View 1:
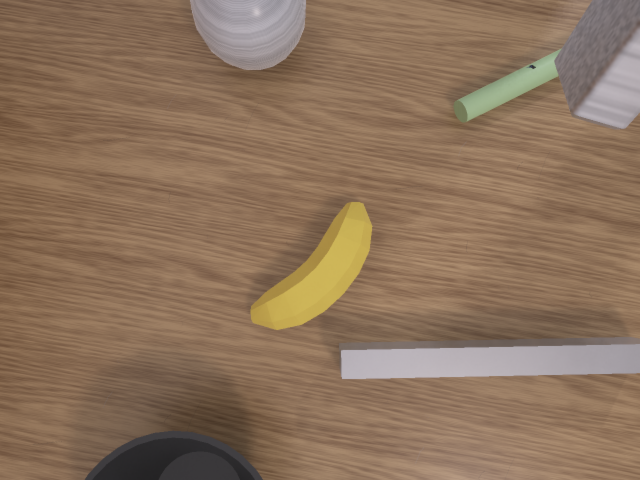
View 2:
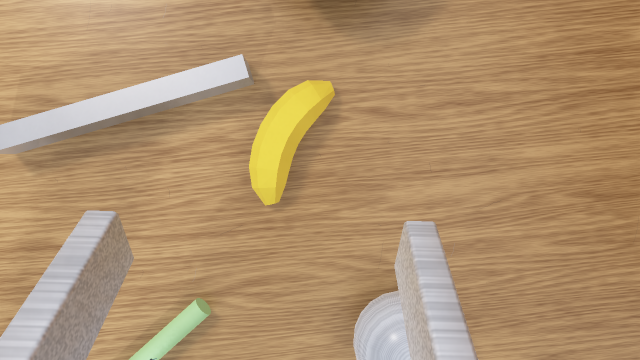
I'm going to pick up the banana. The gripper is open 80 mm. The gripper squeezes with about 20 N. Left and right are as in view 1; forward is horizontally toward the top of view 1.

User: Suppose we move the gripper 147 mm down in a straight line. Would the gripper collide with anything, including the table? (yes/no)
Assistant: no
